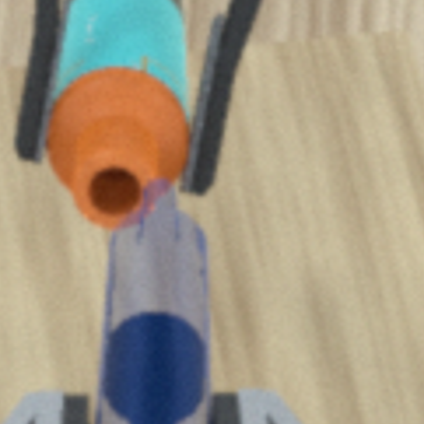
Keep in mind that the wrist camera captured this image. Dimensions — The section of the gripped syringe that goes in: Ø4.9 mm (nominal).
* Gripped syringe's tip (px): (160, 192)
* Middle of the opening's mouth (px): (114, 191)
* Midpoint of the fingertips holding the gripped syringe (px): (151, 420)
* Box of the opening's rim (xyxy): [88, 166, 141, 216]
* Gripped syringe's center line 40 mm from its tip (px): (154, 376)
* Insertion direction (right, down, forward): [0.01, -0.57, 0.82]
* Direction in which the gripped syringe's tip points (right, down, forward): [0.03, -0.61, 0.80]
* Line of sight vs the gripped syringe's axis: 27°
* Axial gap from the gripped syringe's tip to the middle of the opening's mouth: 15.7 mm
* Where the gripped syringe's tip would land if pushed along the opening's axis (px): (159, 141)

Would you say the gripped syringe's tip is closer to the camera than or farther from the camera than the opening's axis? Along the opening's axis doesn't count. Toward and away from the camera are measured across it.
Closer

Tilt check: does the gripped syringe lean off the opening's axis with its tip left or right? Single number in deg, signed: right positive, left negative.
1

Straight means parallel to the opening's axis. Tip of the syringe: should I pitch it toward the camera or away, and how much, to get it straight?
Away, 2°
